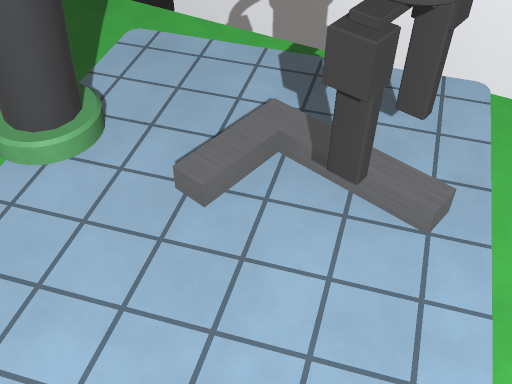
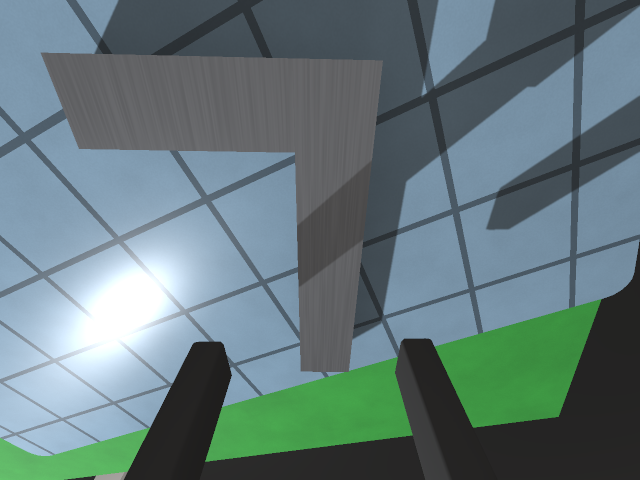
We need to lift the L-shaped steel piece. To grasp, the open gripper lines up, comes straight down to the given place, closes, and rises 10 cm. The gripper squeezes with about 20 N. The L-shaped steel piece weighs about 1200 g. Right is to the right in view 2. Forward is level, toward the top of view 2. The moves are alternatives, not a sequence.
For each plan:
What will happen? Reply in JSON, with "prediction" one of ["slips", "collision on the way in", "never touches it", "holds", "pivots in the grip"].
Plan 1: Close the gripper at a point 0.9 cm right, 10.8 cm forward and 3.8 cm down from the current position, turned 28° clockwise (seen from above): {"prediction": "slips"}
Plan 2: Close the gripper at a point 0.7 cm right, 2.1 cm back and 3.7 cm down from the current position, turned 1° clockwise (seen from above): {"prediction": "pivots in the grip"}
